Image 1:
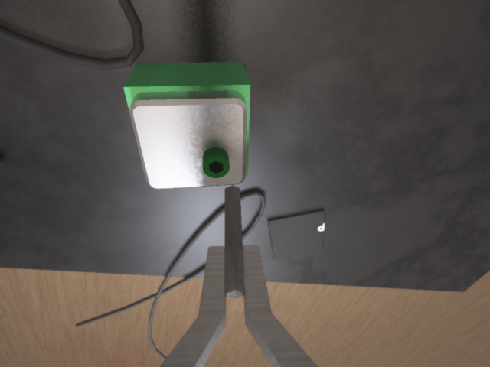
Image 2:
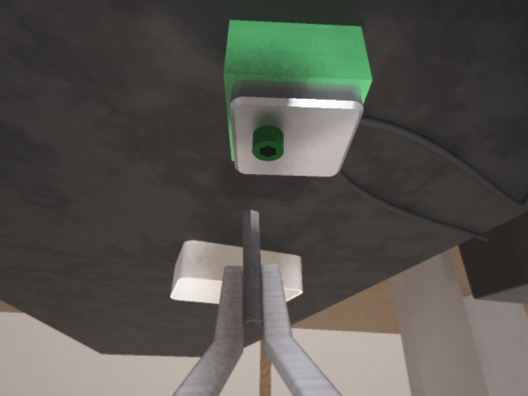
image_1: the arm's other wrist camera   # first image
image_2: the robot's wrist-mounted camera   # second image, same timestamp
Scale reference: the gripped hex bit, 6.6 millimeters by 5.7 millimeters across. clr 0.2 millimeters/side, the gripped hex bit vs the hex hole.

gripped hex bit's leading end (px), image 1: (232, 190)
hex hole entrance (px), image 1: (216, 167)
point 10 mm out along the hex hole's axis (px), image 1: (216, 181)
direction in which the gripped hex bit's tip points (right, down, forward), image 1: [-0.06, -0.77, 0.64]
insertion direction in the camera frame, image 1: [-0.12, -0.64, 0.76]
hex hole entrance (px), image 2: (267, 151)
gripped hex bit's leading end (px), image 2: (250, 214)
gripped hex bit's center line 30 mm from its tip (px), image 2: (252, 292)
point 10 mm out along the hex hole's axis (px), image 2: (267, 173)
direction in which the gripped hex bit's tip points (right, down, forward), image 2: [-0.06, -0.77, 0.64]
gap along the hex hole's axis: 23.9 mm
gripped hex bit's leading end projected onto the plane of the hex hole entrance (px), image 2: (253, 160)
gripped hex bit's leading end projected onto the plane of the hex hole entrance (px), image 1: (228, 155)
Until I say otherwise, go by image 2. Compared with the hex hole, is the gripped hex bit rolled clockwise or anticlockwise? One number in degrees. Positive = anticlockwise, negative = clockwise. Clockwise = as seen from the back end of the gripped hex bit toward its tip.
0
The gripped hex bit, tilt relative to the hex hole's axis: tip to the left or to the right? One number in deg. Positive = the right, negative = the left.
-3
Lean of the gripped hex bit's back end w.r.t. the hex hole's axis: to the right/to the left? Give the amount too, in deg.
right, 3°
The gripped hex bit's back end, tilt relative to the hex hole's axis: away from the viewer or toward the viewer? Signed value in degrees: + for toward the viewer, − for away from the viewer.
+11
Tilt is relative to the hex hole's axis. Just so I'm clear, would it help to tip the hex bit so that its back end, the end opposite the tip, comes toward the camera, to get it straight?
No
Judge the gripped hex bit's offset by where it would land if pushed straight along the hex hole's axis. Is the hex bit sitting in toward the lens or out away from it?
out
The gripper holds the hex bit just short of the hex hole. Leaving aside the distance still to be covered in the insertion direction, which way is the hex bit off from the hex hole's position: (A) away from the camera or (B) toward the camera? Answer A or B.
A
